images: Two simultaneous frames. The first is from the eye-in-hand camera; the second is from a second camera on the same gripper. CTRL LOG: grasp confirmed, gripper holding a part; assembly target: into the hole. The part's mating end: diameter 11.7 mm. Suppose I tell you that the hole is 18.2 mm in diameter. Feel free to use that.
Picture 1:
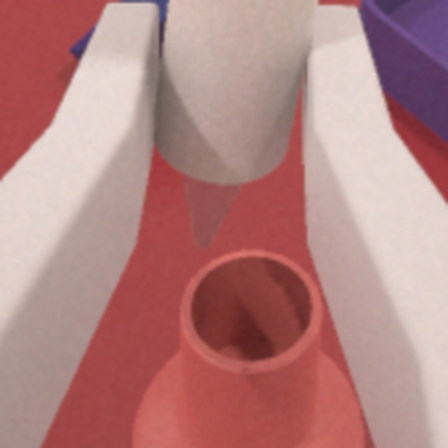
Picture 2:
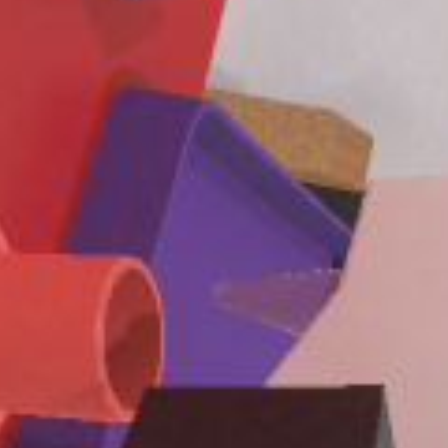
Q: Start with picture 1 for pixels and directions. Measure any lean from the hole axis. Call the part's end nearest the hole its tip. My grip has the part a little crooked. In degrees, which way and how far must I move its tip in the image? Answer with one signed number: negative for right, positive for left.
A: -7.5°

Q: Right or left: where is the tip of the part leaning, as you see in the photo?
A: left

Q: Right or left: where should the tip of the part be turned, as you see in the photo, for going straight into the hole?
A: right

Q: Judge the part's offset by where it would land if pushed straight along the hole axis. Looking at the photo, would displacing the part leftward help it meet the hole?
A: No

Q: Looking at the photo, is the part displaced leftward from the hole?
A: Yes
